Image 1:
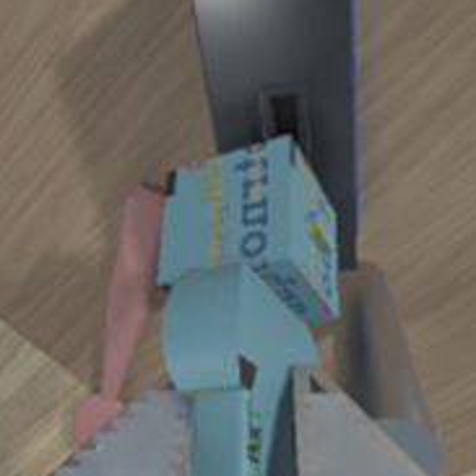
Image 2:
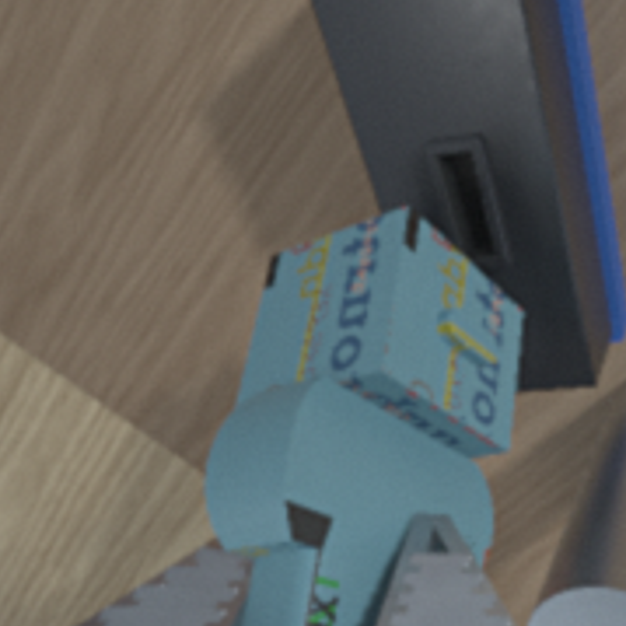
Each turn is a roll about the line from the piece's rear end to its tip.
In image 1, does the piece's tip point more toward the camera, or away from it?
Away

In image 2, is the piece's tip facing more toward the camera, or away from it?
Away

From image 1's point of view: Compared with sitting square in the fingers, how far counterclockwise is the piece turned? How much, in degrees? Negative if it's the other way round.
27
